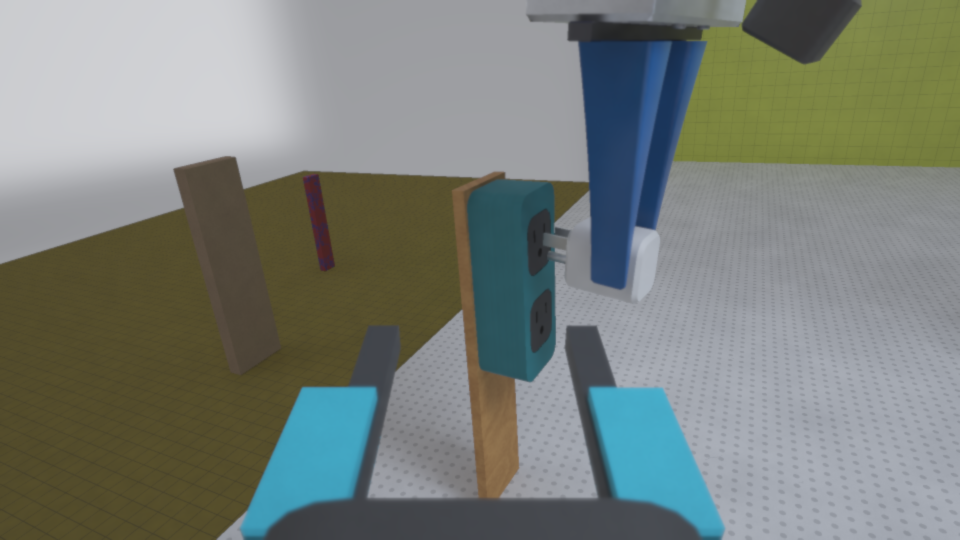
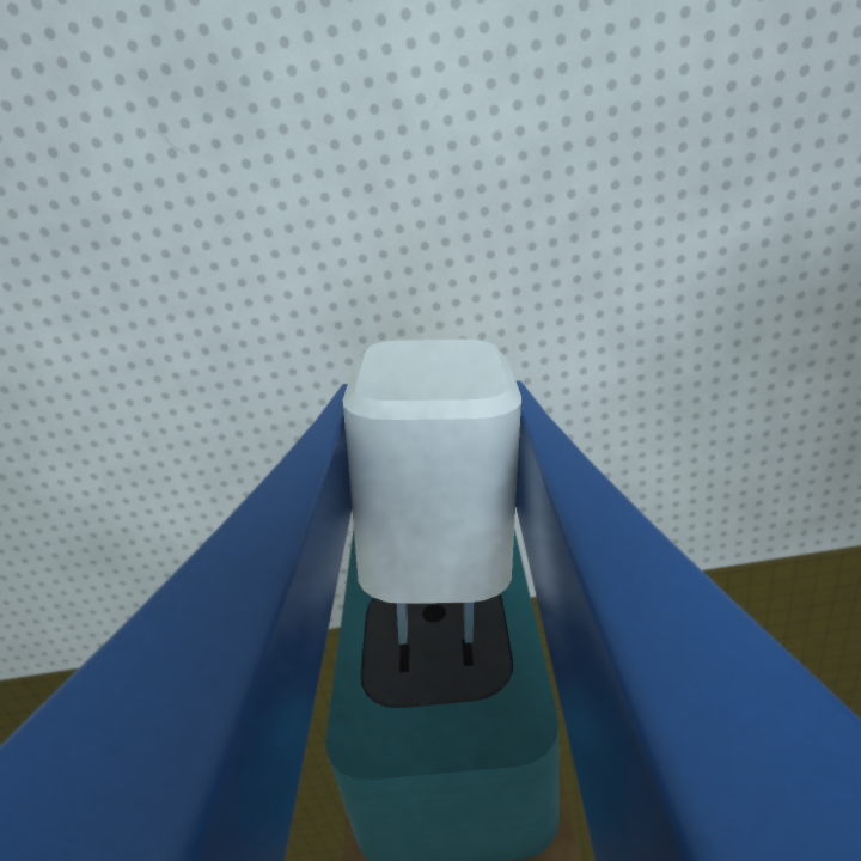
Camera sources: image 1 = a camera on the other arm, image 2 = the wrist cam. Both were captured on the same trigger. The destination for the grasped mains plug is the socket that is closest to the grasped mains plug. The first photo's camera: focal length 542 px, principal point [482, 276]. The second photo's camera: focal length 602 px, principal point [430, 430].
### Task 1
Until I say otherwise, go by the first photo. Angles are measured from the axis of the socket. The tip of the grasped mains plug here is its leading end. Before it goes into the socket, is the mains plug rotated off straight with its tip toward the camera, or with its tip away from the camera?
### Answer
It's rotated with its tip away from the camera.
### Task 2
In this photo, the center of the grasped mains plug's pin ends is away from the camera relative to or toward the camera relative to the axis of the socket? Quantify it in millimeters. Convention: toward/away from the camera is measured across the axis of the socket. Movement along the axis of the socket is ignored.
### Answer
0 mm
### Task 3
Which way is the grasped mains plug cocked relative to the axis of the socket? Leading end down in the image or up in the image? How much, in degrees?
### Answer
up, 6 deg
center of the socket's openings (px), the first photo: [539, 242]
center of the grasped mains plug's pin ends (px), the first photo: [548, 244]
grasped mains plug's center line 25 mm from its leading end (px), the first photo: [593, 255]
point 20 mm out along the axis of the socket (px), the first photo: [575, 246]
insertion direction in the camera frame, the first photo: [-0.87, -0.14, 0.48]
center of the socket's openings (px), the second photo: [435, 634]
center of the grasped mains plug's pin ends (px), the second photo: [435, 613]
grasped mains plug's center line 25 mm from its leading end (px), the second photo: [433, 511]
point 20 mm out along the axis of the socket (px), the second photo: [423, 562]
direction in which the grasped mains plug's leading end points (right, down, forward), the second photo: [0.02, 0.90, 0.44]
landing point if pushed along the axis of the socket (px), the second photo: [438, 632]
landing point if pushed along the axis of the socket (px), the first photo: [539, 243]
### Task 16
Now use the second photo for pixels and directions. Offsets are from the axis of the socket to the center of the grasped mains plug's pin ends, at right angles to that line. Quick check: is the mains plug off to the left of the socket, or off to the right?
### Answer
It's off to the right.
